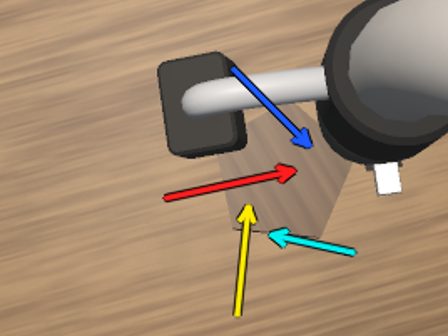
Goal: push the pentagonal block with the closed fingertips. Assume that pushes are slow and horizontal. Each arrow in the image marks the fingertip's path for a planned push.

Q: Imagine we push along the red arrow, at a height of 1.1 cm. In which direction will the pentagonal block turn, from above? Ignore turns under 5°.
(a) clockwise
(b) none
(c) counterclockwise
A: b
